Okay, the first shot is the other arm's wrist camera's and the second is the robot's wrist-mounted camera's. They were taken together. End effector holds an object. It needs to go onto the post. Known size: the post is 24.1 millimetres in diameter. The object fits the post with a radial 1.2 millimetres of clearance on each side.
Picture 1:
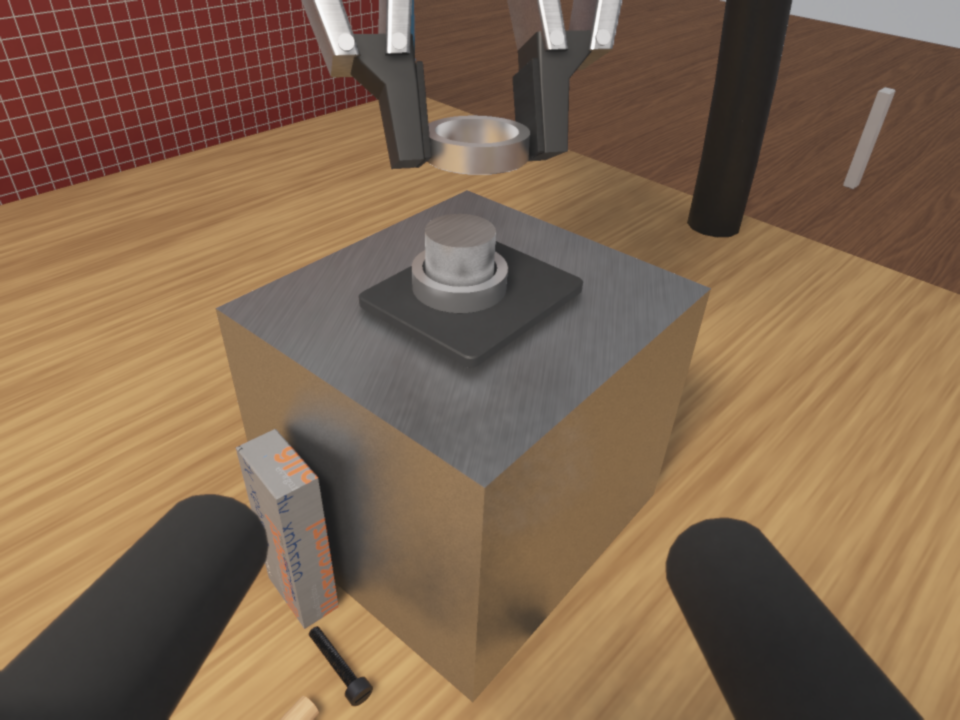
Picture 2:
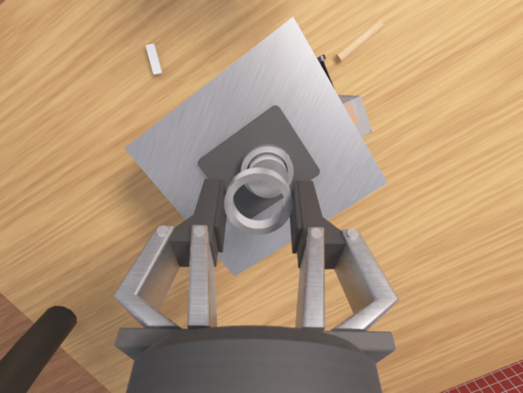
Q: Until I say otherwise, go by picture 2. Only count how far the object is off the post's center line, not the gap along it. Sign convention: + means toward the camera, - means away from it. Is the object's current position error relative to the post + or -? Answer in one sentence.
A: The error is -.
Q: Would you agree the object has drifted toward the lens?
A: No
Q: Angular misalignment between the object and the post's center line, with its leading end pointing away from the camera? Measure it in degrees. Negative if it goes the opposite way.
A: -4
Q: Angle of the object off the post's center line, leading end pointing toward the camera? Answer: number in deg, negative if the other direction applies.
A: 4
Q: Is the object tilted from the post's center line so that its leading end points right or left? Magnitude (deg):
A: right, 1 degree
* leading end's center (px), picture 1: [476, 157]
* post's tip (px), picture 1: [460, 229]
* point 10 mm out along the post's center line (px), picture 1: [460, 202]
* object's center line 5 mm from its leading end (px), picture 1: [476, 141]
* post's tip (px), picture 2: [268, 179]
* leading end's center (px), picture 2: [258, 198]
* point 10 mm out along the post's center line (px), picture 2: [268, 184]
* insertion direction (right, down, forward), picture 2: [-0.01, -0.34, 0.94]
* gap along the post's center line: 24.0 mm
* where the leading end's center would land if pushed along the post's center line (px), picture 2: [258, 184]
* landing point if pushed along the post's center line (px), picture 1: [474, 223]
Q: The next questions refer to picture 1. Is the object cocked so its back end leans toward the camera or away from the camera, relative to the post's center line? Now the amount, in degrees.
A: away, 4 degrees
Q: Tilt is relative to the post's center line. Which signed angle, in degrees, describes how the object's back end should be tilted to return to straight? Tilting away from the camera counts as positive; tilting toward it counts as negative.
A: -4°
